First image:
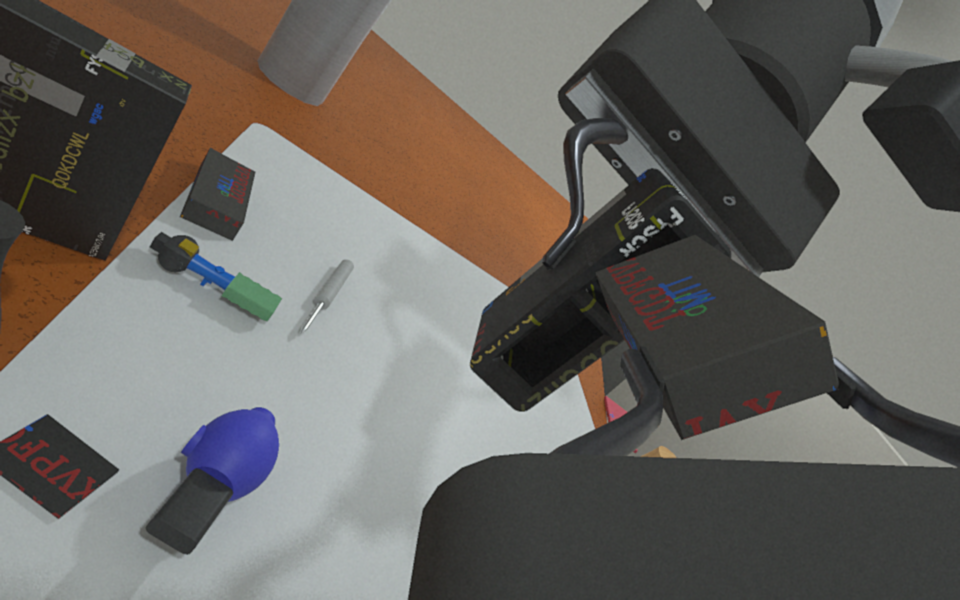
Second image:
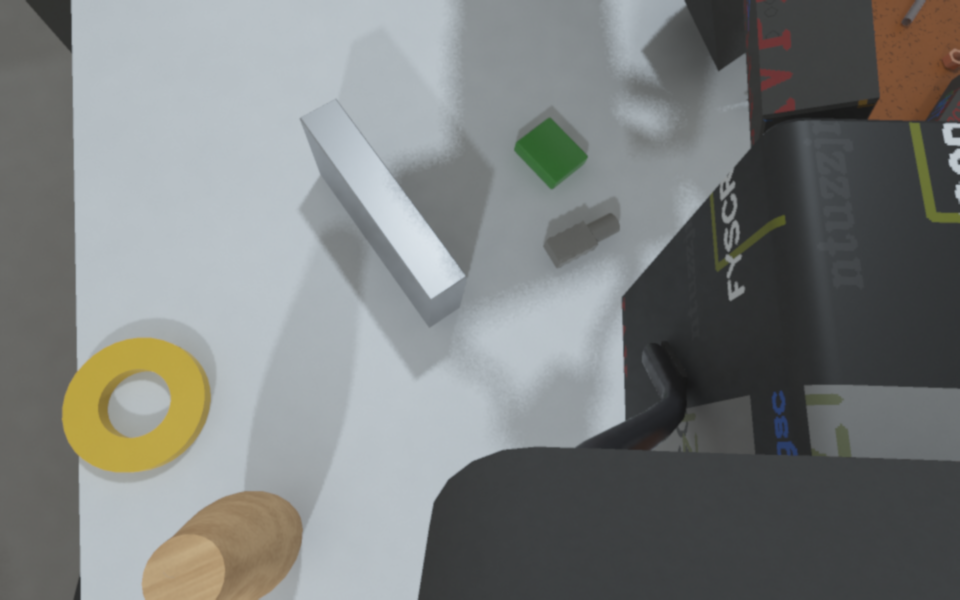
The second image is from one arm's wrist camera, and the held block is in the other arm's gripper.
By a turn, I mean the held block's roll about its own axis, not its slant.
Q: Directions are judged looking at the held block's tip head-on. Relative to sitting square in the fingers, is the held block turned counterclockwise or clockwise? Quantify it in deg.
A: 24° clockwise
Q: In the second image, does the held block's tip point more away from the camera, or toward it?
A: Toward
